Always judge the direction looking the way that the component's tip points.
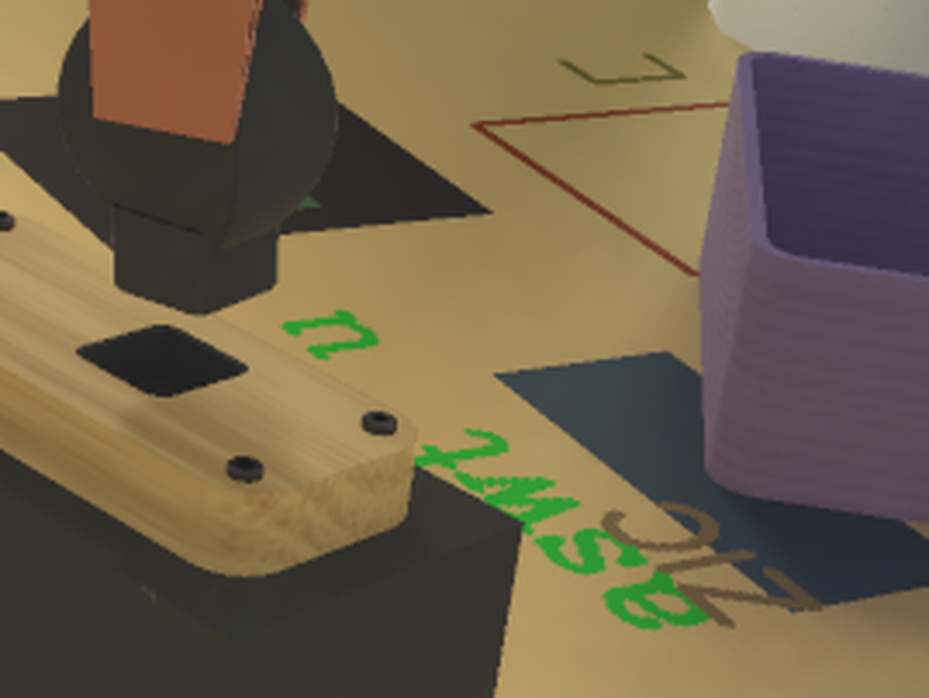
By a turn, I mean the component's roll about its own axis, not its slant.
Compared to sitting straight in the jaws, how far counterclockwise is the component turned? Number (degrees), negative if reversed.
-27

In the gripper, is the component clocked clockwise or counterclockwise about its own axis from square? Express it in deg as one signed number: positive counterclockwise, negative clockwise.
-27

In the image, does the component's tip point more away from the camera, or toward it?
away
